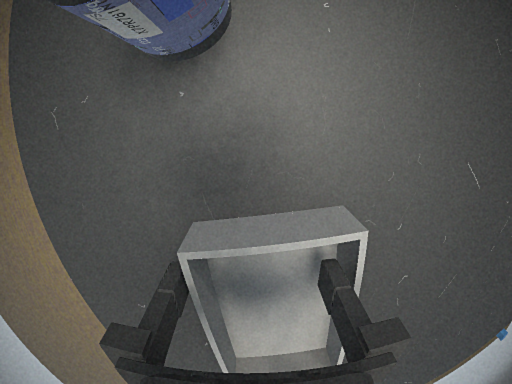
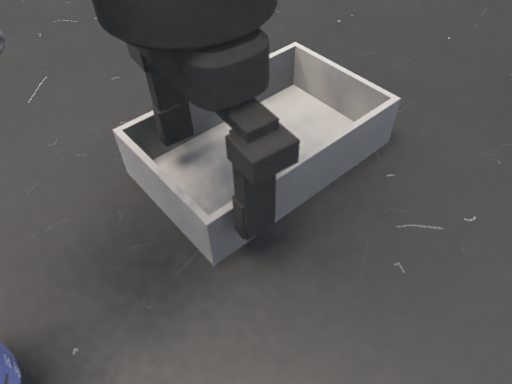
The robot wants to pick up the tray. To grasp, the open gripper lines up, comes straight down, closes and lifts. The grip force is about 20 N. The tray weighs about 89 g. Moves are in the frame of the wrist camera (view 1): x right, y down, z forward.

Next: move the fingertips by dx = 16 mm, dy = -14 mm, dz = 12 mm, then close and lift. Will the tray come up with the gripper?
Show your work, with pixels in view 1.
Open fingertips: (217, 247) and (339, 243)
Their height above the table: 7 mm
Way in: a finger hits the tray at (360, 253).
Answer: No.

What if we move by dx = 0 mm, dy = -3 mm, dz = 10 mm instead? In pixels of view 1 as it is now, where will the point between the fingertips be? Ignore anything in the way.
(254, 266)
